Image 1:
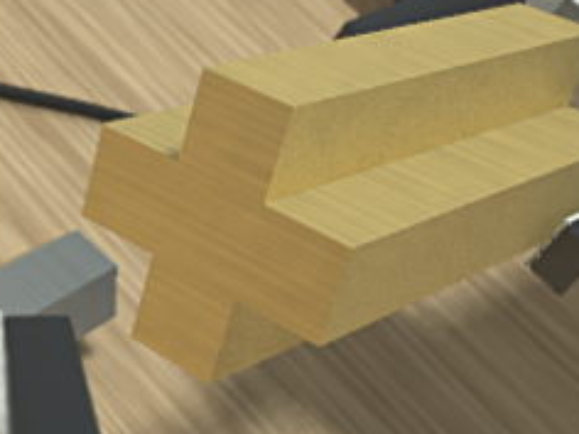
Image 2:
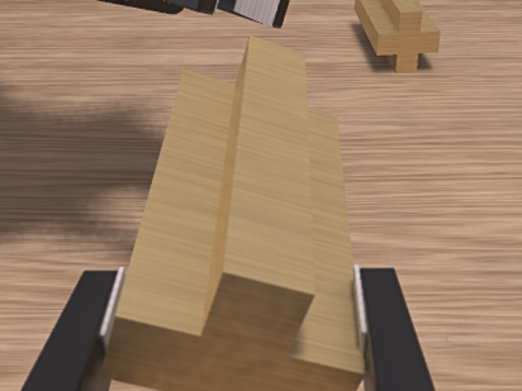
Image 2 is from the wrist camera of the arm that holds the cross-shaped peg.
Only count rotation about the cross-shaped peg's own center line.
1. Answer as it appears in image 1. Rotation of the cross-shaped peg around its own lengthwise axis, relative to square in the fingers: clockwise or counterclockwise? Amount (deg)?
Counterclockwise, 19°
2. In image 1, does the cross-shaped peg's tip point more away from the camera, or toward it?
Toward
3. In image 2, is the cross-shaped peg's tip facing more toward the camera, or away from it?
Away
